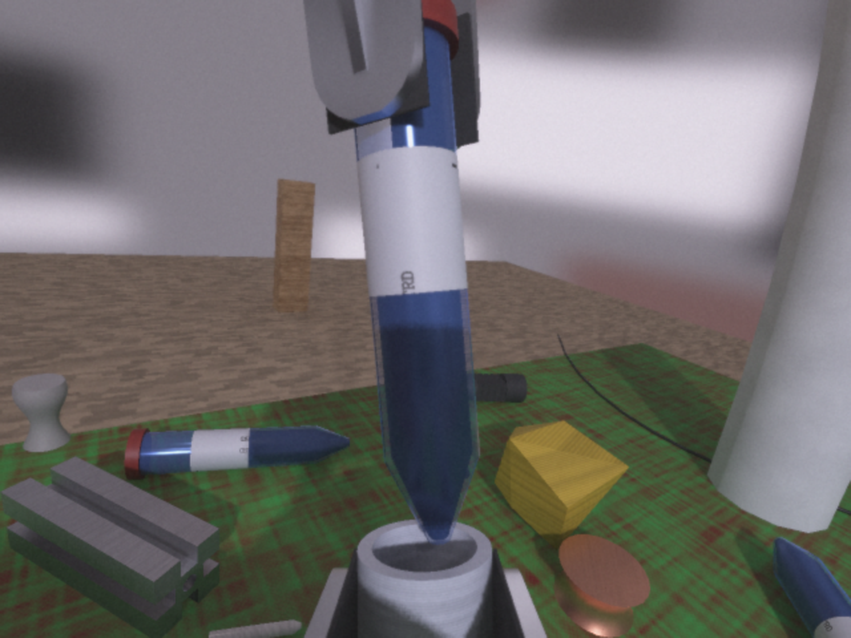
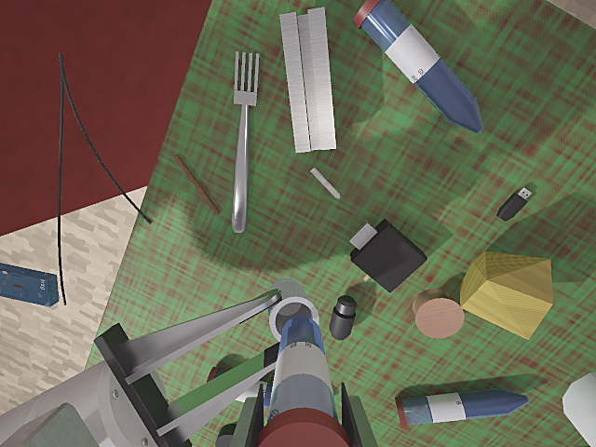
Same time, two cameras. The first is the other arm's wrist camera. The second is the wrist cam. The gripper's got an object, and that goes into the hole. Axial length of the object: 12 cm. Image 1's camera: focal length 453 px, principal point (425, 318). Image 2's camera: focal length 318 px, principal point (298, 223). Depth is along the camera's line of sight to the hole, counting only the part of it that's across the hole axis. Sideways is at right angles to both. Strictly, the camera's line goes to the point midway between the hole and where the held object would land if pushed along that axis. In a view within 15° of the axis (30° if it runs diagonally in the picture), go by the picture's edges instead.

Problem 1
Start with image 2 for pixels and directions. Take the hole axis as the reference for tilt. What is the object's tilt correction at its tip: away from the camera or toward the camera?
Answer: The tip needs 3° toward the camera.

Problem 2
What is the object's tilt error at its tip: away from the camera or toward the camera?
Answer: The tip is off by 3° away from the camera.

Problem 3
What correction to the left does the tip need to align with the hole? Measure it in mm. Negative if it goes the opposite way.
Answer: +3.0

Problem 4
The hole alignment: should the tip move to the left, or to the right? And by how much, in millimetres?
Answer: left, 3.0 mm

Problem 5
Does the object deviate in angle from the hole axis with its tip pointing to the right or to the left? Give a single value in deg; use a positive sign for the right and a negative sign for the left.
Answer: +7

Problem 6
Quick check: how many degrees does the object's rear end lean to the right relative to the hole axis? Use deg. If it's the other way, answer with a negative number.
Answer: -7

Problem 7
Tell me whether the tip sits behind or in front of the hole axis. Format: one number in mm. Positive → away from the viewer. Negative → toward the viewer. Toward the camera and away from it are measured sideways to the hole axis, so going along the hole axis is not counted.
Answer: +3.2

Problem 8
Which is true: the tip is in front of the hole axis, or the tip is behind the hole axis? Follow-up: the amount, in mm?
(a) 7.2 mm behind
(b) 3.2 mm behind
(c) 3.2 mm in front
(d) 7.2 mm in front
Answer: b
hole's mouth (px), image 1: (424, 545)
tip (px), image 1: (439, 538)
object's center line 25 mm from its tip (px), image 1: (430, 437)
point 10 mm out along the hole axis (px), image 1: (423, 502)
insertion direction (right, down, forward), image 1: [0.02, 1.00, -0.04]
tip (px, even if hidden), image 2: (301, 324)
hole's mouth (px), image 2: (294, 321)
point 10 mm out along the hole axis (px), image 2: (296, 326)
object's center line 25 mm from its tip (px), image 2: (301, 338)
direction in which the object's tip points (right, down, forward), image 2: [0.00, 0.00, 1.00]
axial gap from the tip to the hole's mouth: 0.5 mm
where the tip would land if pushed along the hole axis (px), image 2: (300, 324)
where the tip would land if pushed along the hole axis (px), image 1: (439, 540)

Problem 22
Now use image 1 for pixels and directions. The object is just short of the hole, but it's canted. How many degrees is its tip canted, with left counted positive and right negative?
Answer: -4°
